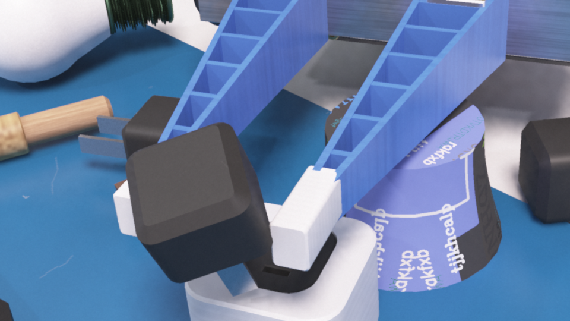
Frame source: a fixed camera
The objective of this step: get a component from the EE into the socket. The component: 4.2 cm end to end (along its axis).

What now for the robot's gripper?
Swing the component's upper end 12° right and 21° to the far side, pivoting on its tip. Roll it 32° clockwise, as seen from its upper end. Shift the component 11.5 mm right and 10.7 mm to the far side. Then slide it straight in.

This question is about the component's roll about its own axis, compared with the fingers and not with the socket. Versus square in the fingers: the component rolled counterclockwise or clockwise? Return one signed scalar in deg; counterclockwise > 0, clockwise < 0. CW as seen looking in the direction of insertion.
+32

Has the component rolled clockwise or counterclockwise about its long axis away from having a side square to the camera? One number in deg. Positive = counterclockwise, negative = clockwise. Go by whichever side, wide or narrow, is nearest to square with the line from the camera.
-16
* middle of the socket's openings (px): [285, 254]
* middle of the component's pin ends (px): [240, 267]
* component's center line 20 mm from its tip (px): [214, 226]
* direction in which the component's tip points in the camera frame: [0.25, 0.54, 0.80]
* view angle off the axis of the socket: 51°
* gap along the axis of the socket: 6.5 mm
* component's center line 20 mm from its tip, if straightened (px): [230, 200]
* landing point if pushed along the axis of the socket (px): [242, 288]
